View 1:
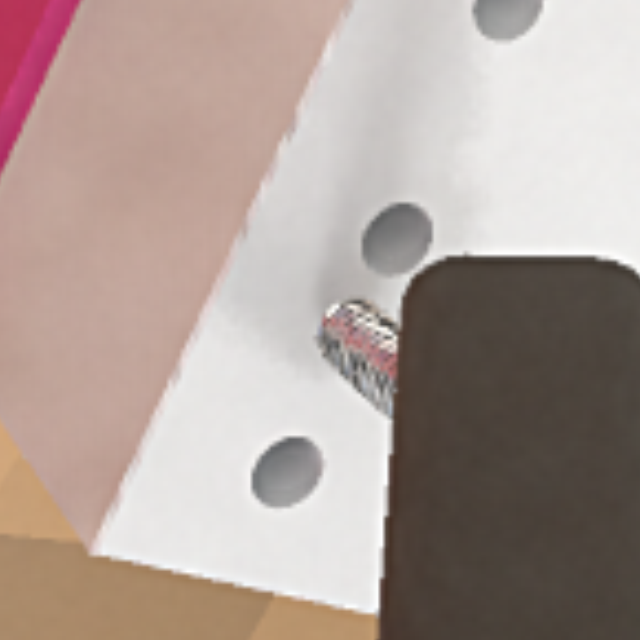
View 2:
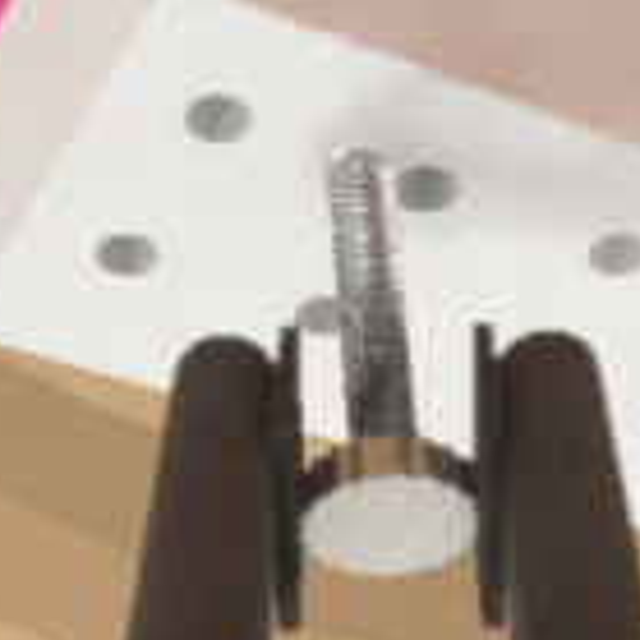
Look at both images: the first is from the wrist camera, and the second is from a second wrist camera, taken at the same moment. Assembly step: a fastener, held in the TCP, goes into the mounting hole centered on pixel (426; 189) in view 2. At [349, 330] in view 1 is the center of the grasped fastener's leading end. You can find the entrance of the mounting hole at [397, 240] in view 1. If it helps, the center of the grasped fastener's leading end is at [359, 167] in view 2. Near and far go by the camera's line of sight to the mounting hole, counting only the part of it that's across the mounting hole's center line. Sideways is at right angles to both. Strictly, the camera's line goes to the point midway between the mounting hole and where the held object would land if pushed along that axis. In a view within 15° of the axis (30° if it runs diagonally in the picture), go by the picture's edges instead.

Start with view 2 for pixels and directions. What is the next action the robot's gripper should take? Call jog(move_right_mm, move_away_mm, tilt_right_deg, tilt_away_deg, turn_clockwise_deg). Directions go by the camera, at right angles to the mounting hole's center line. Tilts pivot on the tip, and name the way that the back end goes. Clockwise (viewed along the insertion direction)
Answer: jog(6.0, 5.0, -3, 0, 0)
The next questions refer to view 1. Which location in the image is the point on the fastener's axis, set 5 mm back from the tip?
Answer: [376, 356]
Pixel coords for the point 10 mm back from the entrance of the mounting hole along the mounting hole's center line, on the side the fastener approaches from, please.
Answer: [456, 294]
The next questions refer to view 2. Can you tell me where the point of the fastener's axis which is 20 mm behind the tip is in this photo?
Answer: [374, 345]
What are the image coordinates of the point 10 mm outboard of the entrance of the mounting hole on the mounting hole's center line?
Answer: [428, 275]
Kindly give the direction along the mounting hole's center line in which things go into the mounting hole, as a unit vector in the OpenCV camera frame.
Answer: [-0.01, -0.81, 0.58]
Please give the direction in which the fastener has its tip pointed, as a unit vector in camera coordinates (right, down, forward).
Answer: [-0.07, -0.81, 0.58]
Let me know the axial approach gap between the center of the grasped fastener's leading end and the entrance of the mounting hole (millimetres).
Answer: 1.6
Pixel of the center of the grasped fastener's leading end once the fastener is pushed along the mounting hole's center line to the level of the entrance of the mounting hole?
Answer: [359, 153]
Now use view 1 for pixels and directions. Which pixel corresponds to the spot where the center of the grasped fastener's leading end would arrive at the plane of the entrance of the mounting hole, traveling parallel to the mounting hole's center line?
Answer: [340, 322]
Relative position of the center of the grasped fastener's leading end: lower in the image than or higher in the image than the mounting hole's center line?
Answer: Lower
